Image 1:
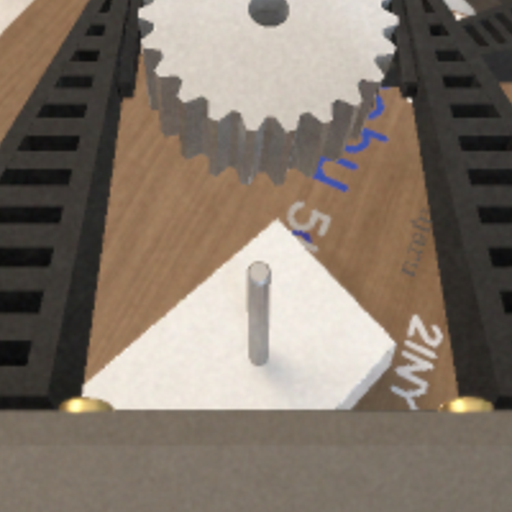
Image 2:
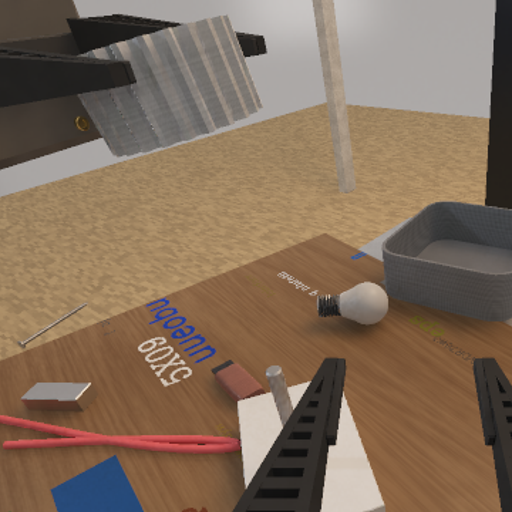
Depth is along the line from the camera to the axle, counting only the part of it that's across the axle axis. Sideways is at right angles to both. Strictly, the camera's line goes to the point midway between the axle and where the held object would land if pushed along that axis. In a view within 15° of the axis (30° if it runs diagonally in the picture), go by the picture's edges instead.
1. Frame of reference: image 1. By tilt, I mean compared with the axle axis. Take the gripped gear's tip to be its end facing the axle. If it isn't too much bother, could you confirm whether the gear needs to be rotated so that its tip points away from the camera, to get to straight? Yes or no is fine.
No

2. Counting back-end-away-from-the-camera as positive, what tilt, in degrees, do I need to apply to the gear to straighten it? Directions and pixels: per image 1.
10 degrees

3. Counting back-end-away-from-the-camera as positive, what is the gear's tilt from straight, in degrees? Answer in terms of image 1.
-10 degrees

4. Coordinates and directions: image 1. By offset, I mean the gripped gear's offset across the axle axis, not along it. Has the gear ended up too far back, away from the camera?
No

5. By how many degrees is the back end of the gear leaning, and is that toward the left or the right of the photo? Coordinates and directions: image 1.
3°, toward the right.

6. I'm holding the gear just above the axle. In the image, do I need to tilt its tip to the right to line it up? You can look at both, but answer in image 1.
Yes

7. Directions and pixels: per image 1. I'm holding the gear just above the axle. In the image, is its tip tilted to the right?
No
